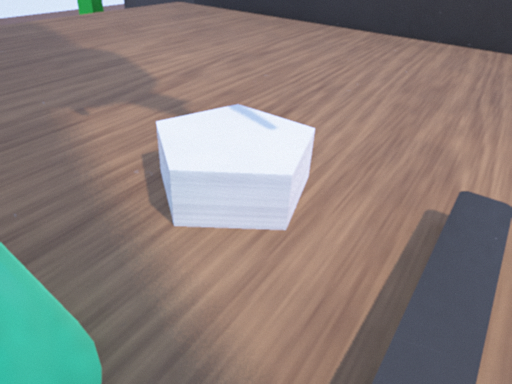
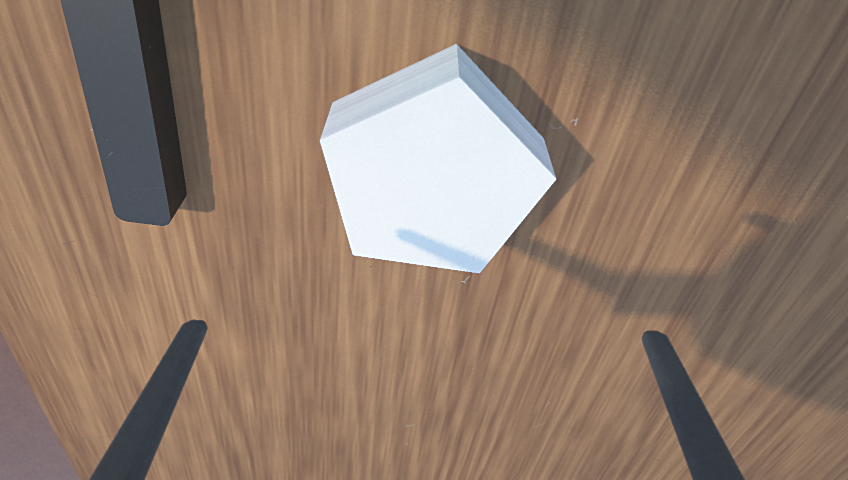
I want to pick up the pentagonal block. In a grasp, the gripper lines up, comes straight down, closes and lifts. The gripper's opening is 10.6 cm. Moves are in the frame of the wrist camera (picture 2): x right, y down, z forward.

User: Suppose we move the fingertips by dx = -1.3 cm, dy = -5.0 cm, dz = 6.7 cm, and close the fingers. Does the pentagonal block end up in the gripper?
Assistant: No.

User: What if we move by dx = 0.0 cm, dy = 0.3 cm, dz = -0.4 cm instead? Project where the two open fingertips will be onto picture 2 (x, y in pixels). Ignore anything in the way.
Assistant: (200, 342) and (649, 353)

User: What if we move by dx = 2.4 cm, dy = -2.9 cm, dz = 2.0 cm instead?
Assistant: (320, 210) and (699, 218)

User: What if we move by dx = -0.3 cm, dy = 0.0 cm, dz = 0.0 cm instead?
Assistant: (195, 325) and (630, 335)
